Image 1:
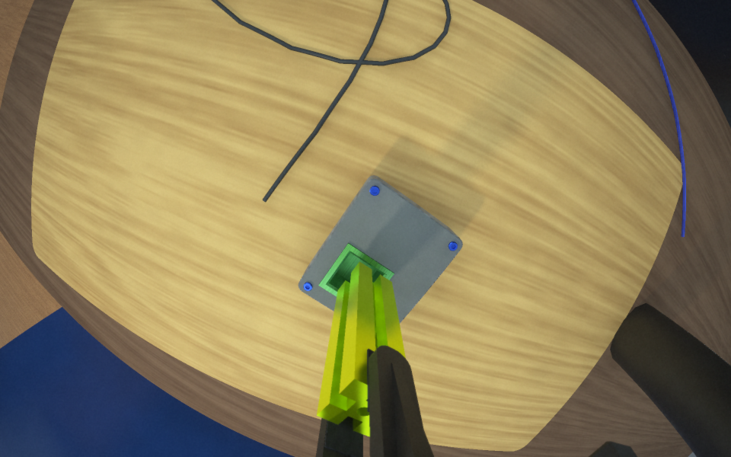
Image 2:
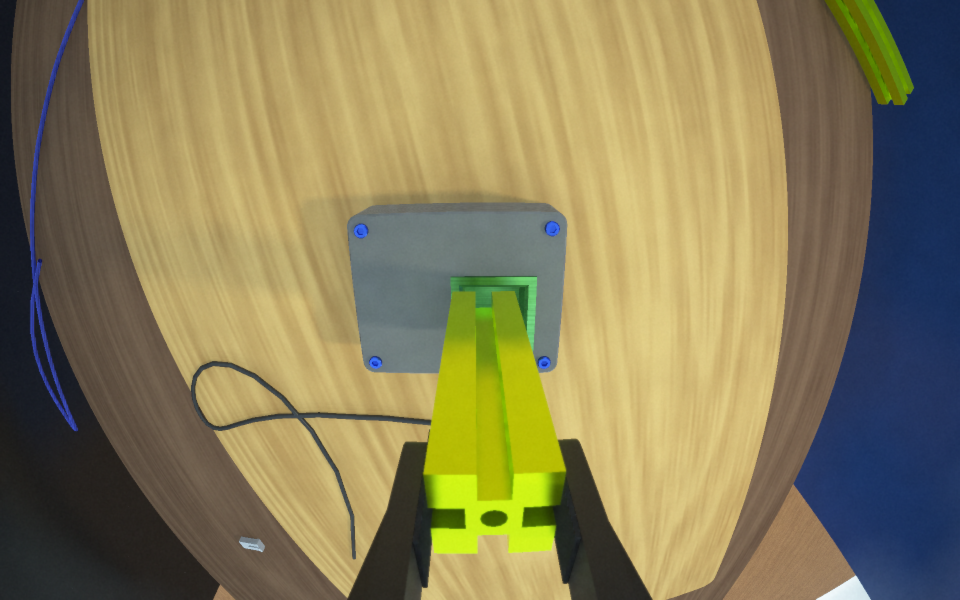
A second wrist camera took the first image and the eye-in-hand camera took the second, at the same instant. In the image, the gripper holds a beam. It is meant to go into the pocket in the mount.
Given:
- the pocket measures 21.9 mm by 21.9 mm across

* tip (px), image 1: (364, 286)
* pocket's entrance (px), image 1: (355, 279)
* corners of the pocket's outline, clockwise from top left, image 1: (350, 253), (384, 275), (361, 304), (328, 284)
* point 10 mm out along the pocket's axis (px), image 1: (354, 287)
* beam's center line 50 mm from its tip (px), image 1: (364, 347)
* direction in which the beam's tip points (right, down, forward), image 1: [0.00, -0.27, 0.96]
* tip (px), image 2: (483, 320)
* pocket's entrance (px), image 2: (493, 317)
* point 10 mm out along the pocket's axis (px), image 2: (494, 329)
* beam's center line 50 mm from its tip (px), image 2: (488, 407)
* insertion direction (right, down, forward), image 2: [0.00, -0.36, 0.93]
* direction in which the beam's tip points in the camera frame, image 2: [-0.01, -0.33, 0.94]
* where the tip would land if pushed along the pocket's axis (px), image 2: (483, 308)
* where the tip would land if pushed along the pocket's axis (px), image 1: (365, 278)
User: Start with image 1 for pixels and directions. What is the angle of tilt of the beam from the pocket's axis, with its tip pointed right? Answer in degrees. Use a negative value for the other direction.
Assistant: -1
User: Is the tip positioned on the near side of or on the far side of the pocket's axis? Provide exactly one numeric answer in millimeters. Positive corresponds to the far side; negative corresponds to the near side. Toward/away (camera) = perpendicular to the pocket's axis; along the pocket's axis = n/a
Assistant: -1
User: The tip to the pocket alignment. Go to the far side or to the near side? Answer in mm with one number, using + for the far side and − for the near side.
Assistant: 1
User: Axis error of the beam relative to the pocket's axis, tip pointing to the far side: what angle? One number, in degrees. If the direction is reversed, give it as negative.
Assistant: -2
